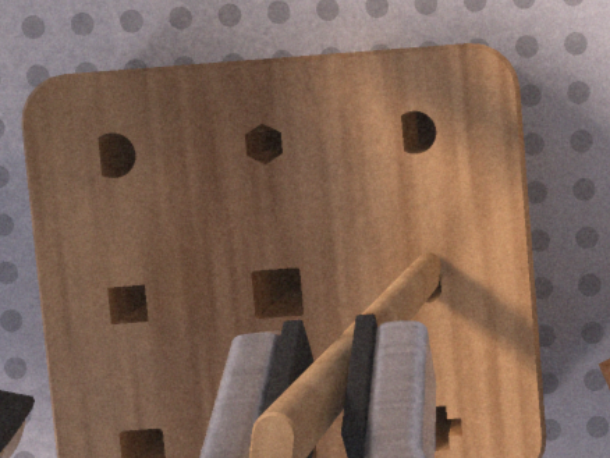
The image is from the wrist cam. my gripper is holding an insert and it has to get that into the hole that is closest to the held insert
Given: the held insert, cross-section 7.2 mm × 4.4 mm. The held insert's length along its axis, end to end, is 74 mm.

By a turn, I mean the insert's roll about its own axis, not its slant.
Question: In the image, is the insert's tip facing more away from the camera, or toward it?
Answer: away

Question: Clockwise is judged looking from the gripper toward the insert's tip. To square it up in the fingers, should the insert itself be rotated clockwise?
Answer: no
